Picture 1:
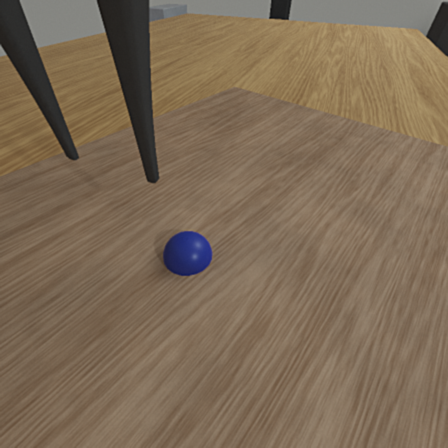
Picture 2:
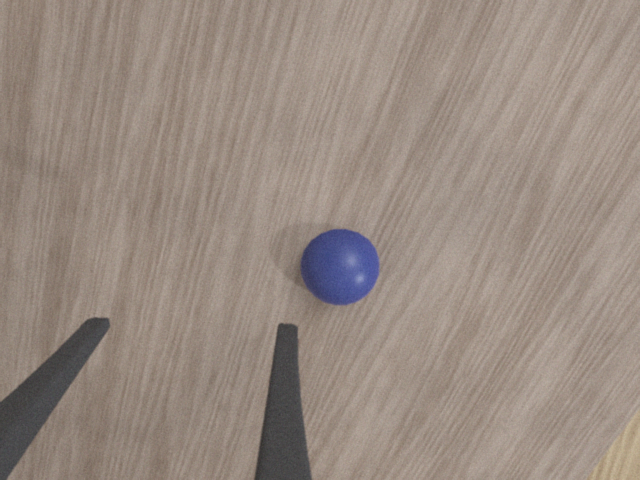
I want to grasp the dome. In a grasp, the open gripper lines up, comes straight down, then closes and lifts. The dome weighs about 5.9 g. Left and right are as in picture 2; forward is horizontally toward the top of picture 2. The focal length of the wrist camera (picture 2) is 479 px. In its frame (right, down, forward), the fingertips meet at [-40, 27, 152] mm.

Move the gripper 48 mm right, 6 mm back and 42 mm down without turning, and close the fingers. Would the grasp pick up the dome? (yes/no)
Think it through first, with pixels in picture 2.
Open fingertips: [273, 278] and [405, 282]
Their height above the table: 12 mm
Way in: clear.
The fingers overlap it by 5 mm from their tips.
They meet a corner or a slope.
That's too steep for friction to hold.
Answer: no

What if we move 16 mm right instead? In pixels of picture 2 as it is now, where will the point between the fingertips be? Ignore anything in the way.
[243, 325]

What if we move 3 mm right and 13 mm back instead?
[206, 360]

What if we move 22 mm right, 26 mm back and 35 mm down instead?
[274, 332]

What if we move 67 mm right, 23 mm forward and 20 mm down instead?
[399, 234]

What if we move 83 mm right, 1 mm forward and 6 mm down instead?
[451, 310]
